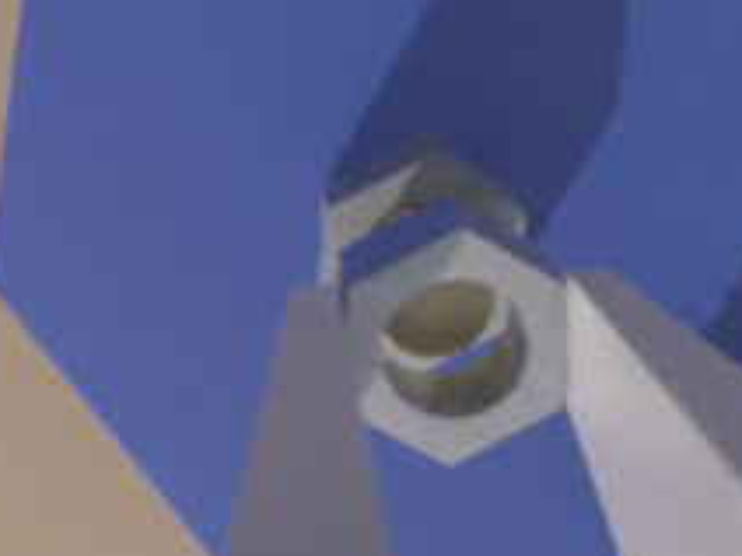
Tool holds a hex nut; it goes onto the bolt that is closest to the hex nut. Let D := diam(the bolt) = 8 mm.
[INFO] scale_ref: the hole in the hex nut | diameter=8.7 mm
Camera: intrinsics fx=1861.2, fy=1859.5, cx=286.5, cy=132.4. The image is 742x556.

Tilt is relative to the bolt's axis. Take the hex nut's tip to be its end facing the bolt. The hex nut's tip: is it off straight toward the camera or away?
Toward, by 4°.
